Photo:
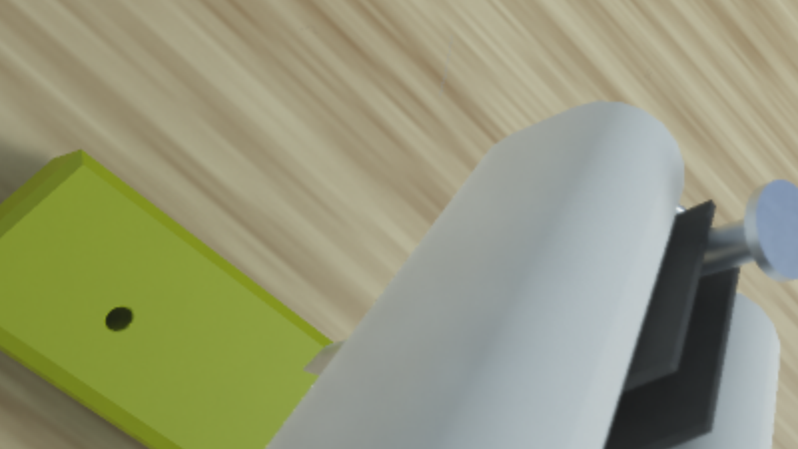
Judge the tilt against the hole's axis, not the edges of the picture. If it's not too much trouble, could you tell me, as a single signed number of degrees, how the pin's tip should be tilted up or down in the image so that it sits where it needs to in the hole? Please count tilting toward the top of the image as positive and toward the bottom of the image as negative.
+12°
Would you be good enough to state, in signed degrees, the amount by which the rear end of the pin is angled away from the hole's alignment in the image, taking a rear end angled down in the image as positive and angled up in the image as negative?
-12°
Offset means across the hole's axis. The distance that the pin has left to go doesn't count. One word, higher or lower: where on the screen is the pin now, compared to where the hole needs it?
lower
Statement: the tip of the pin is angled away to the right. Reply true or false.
false
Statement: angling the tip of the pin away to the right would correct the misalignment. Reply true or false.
true
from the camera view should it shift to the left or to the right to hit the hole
to the right
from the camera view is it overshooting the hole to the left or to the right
to the left
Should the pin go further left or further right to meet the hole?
right
